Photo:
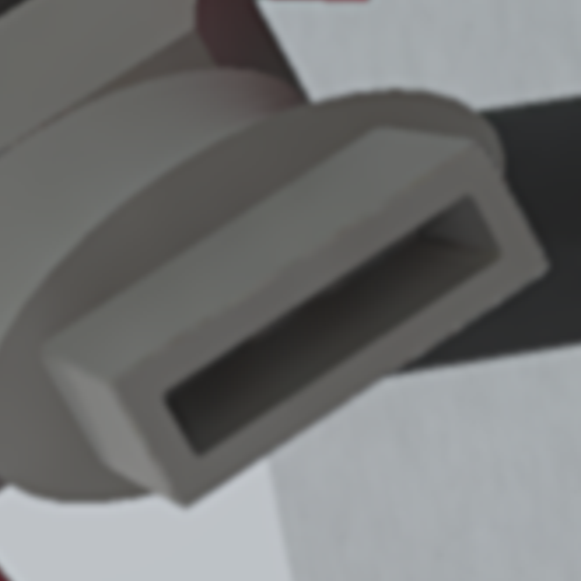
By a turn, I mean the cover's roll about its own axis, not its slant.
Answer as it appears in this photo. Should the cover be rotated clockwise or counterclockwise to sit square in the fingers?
Counterclockwise
